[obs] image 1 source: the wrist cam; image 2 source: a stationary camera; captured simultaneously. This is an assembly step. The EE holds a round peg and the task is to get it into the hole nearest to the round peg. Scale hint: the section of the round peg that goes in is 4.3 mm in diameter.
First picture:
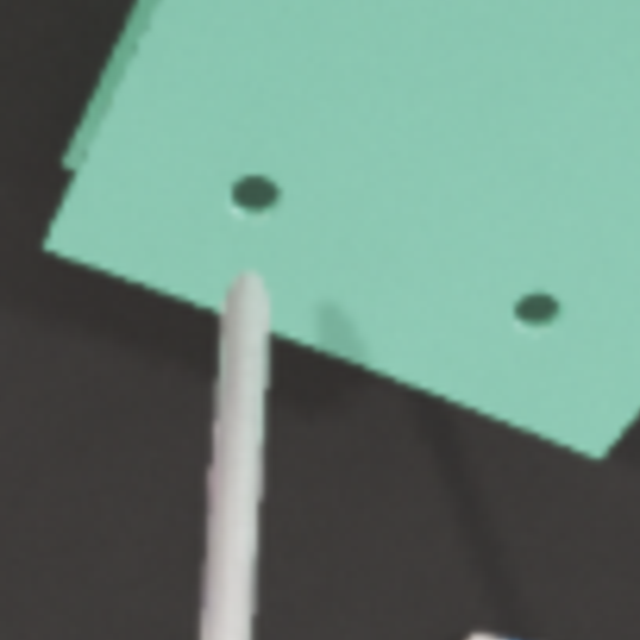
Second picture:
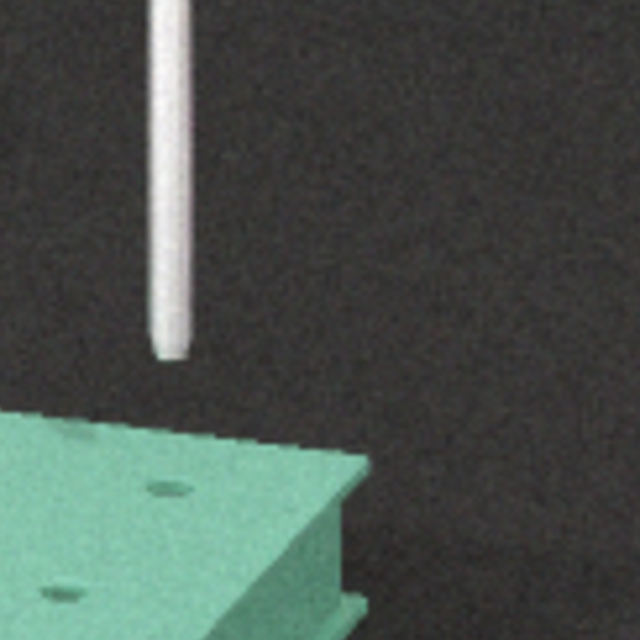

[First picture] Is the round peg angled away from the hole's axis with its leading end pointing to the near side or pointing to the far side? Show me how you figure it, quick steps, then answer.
If it were straight, the round peg would be seen about 36° from end-on
It's seen about 59° from end-on
Its rear end leans 59 - 36 = 23° to the far side, so its leading end points to the near side
Answer: near side
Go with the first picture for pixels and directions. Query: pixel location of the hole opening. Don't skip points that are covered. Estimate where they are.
(254, 198)
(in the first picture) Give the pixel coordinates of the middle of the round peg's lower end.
(248, 280)
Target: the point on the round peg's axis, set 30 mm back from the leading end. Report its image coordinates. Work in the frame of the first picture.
(229, 578)
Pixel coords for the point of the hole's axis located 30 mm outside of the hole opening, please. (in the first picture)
(243, 389)
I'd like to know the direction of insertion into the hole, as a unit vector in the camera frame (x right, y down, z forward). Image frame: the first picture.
[0.00, -0.78, 0.63]
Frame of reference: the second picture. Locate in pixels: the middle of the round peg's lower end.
(171, 360)
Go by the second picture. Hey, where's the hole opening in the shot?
(170, 485)
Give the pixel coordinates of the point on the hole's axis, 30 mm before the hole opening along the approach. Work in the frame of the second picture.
(169, 216)
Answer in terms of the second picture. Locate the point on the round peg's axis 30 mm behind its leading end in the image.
(170, 74)
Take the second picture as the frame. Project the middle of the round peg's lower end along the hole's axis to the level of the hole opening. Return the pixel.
(171, 485)
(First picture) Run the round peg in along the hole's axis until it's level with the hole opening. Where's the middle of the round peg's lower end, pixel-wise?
(253, 198)
